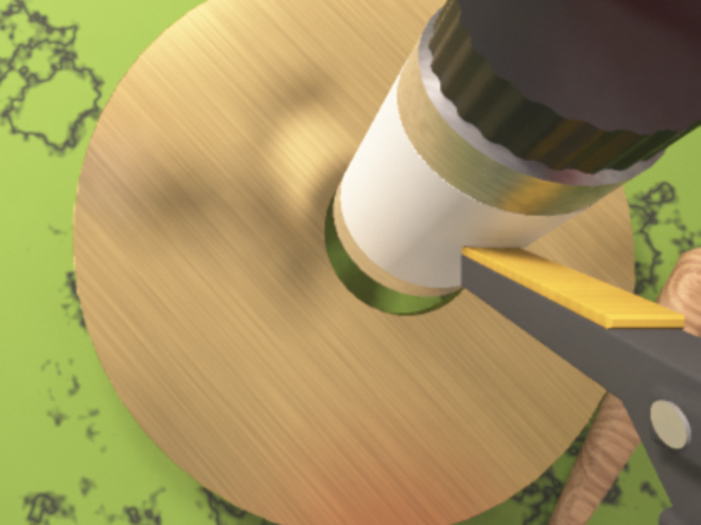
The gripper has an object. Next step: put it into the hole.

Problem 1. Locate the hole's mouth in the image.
(402, 234)
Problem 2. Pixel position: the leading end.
(407, 222)
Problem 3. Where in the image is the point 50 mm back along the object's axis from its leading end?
(489, 132)
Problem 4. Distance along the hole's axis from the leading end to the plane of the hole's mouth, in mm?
15 mm
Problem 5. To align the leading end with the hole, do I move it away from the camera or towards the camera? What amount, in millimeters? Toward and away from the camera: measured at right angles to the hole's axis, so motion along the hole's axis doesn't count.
away, 5 mm
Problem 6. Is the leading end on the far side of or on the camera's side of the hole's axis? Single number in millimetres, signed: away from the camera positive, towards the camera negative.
-5
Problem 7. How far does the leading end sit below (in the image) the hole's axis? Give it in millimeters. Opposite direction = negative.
-4
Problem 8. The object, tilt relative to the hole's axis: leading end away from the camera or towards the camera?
away
